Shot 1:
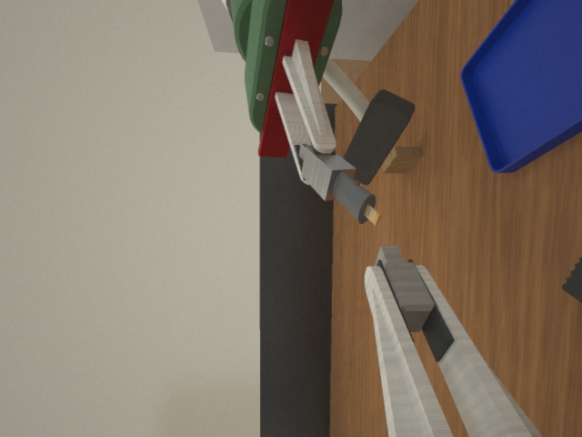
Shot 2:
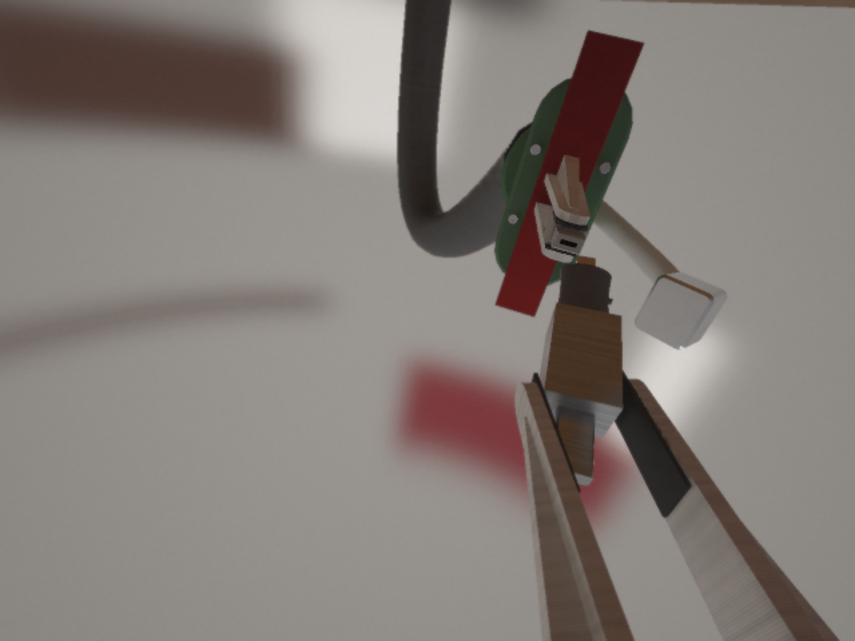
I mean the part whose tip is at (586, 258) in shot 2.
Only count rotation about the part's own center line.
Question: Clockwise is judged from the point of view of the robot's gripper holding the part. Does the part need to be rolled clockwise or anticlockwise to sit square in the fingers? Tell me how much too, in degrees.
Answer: clockwise, 1.6°
